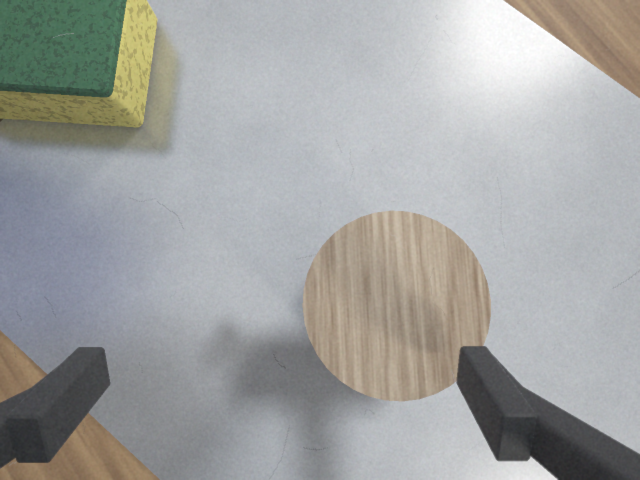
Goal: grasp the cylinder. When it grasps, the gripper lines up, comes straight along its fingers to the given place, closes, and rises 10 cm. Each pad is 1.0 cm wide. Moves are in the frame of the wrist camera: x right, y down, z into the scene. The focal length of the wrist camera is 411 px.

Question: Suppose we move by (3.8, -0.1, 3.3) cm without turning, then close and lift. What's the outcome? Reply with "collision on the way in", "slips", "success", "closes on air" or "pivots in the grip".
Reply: success

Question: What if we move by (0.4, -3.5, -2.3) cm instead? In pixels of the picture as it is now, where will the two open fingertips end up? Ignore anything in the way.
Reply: (73, 239) and (512, 238)
